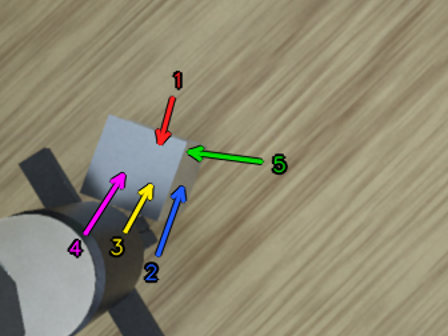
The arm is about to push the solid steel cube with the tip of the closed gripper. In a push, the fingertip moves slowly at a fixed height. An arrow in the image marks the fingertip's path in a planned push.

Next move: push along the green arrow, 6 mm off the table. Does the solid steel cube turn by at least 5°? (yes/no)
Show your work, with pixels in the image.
The push goes from (261, 161) to (190, 152).
In the image, it goes mostly left.
The center of mass is at (149, 167). Projected to the push's height, it's at (160, 167).
The push's line passes above the center of mass.
Pushing left, above the center of mass, turns it counterclockwise.
Answer: yes
